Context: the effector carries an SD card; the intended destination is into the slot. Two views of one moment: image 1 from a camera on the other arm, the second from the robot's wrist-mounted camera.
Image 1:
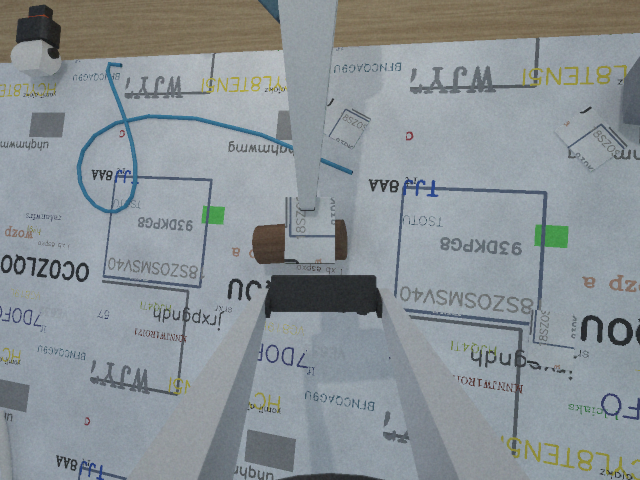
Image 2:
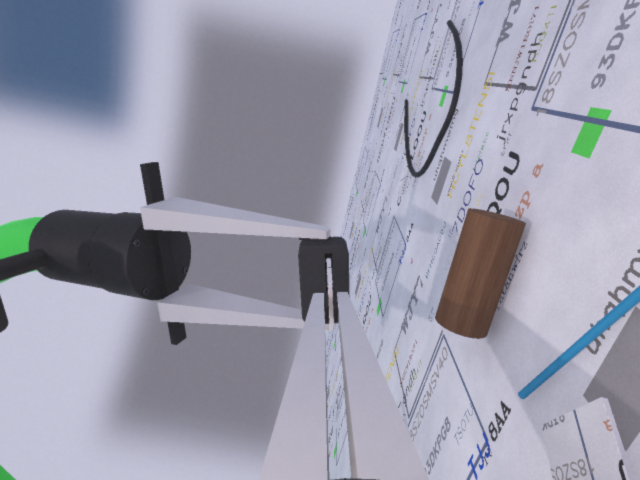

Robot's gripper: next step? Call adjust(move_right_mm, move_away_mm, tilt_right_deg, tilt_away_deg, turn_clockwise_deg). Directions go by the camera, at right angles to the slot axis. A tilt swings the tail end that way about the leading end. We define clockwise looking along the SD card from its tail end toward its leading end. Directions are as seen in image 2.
adjust(0.0, 0.0, 0, 0, 0)
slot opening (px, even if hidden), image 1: (309, 275)
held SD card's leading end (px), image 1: (309, 263)
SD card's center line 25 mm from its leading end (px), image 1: (310, 211)
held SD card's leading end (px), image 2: (329, 279)
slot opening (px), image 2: (329, 275)
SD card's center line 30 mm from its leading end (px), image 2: (330, 305)
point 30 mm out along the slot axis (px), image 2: (330, 299)
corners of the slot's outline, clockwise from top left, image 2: (324, 253), (332, 253), (333, 297), (326, 297)
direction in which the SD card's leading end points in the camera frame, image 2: [0.00, -0.30, 0.95]
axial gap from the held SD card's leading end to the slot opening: 5 mm
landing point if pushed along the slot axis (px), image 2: (329, 275)
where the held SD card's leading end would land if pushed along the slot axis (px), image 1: (309, 275)

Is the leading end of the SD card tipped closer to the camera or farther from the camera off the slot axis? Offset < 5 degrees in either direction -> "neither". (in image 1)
neither
